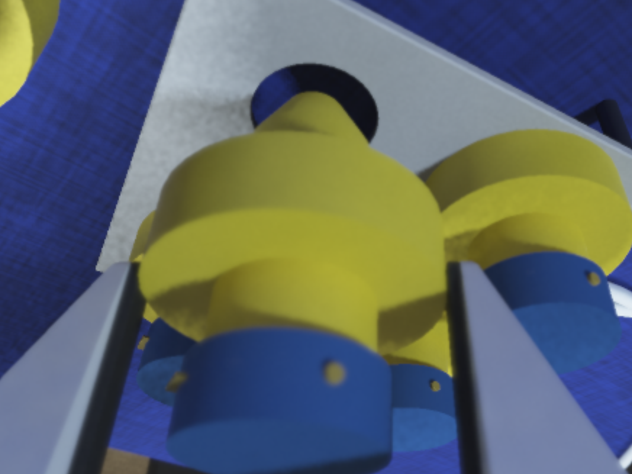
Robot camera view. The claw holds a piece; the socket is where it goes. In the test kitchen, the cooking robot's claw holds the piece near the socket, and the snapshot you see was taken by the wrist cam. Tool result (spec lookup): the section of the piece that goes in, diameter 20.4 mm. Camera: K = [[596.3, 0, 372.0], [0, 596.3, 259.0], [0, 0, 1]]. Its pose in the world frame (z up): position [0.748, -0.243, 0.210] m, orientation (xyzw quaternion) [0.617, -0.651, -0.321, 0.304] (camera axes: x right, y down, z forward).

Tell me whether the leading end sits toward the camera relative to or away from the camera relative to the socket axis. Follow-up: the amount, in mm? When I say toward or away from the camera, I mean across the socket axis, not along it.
2.9 mm toward
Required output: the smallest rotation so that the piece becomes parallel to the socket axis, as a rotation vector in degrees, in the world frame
[1, 4, 0]
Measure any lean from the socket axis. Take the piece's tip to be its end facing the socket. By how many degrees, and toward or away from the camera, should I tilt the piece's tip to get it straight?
3.7 degrees, away from the camera.
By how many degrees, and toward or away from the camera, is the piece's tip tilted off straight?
3.7 degrees, toward the camera.
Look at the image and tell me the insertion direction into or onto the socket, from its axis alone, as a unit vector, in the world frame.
[0.00, 0.00, -1.00]
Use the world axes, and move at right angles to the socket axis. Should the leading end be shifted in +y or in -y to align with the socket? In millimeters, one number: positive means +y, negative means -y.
+0.5
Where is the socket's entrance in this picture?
[314, 118]
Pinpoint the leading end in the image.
[314, 115]
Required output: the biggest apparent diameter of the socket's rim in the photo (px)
129
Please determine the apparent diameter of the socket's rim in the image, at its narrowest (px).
101
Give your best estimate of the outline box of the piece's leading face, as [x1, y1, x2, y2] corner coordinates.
[284, 92, 343, 136]
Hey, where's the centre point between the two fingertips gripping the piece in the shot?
[297, 269]
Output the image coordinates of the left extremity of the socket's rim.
[250, 111]
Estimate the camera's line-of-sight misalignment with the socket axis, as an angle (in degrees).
39.4
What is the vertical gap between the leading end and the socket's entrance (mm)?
2.6
